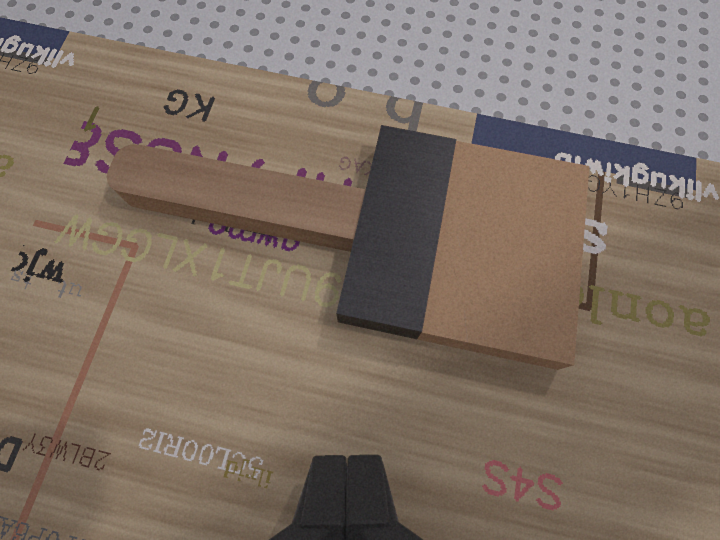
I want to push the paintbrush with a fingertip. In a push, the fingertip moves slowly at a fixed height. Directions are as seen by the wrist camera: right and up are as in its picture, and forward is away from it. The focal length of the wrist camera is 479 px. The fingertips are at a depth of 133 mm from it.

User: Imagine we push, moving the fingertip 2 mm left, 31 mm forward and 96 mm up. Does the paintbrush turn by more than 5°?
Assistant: Yes

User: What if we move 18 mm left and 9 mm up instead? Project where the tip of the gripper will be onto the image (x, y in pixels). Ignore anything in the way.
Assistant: (284, 462)

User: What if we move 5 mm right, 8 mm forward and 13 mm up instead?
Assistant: (365, 436)
